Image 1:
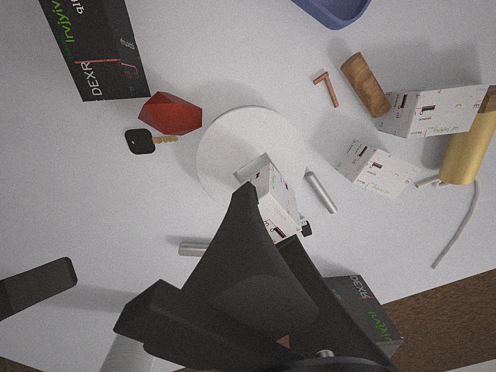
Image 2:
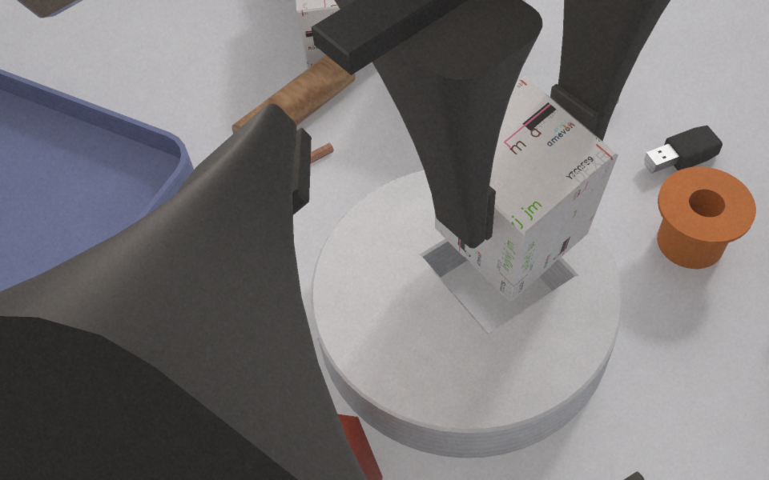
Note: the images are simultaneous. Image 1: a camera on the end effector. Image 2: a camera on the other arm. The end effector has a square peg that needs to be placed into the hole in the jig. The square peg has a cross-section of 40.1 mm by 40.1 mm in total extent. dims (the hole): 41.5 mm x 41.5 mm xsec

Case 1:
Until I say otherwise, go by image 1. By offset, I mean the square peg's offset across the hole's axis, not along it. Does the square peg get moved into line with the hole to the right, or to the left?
left

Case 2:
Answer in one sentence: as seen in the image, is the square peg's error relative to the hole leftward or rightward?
Its error is rightward.

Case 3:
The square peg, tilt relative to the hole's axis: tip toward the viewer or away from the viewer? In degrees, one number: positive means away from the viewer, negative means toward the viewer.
3

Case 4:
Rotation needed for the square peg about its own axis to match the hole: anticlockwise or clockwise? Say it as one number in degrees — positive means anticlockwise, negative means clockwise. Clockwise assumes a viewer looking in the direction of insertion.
-6

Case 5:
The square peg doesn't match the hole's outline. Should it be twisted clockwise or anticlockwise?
clockwise

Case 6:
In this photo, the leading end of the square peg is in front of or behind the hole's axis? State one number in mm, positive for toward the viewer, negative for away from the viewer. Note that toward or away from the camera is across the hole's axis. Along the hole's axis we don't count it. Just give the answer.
-6.2

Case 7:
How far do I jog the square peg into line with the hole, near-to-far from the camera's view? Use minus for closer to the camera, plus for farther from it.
-6.2 mm

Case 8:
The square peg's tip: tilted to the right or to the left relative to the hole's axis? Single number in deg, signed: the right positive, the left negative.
10

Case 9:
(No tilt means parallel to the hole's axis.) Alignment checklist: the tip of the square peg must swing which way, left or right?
left
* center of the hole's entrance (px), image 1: (259, 178)
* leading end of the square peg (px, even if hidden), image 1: (266, 187)
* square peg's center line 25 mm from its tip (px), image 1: (265, 200)
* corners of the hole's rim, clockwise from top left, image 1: (232, 174), (265, 152), (285, 182), (254, 201)
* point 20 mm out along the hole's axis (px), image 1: (261, 186)
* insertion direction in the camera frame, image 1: [-0.06, -0.46, 0.89]
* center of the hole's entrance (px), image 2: (497, 265)
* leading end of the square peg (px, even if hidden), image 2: (510, 231)
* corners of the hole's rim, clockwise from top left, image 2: (422, 255), (506, 204), (575, 274), (488, 332)
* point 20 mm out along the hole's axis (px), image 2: (500, 235)
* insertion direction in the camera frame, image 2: [0.06, 0.56, 0.83]
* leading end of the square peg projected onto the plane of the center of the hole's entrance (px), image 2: (508, 251)
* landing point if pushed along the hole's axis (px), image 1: (264, 181)

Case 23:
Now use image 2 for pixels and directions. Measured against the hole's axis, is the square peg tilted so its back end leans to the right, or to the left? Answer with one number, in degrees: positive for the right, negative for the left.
1

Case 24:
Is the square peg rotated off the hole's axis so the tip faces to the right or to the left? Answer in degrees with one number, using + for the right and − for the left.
-1
